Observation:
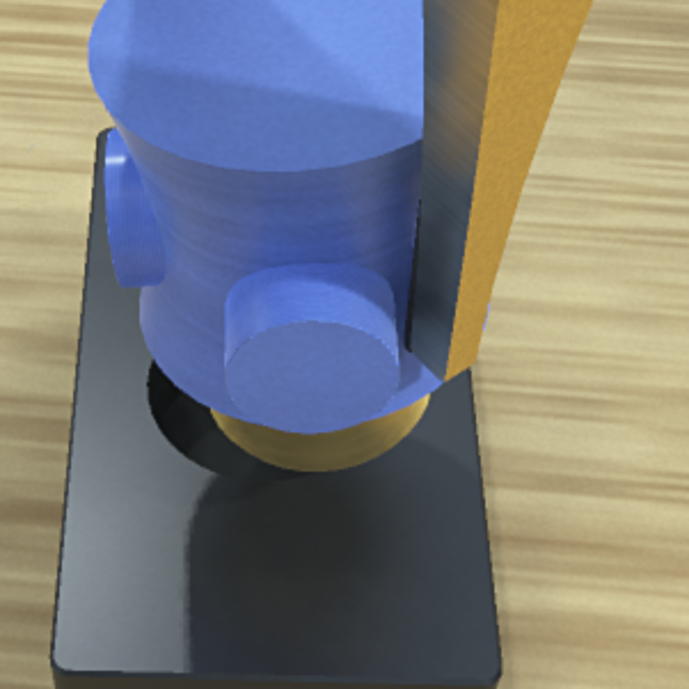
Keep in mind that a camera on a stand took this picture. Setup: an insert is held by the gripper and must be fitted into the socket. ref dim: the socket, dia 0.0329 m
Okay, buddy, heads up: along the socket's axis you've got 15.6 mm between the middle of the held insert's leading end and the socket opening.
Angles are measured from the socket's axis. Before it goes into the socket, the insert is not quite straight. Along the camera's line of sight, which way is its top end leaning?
Away from the camera

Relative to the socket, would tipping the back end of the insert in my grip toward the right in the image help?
Yes

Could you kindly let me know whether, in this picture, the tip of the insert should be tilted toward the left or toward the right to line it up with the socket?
The tip should be tilted toward the left.

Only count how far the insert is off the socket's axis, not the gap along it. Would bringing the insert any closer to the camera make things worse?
Yes

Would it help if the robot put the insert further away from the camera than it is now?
Yes

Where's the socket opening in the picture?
x=261, y=386

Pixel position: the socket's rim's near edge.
x=252, y=480

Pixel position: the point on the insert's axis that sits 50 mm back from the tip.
x=297, y=74

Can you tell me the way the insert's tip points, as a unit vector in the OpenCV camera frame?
[0.11, 0.62, 0.78]

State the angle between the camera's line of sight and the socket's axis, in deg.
37°

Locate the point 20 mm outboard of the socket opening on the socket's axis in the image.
x=266, y=294

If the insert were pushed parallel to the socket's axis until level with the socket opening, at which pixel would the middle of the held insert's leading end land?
x=310, y=454

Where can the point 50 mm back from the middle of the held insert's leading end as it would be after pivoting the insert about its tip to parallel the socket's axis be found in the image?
x=351, y=90
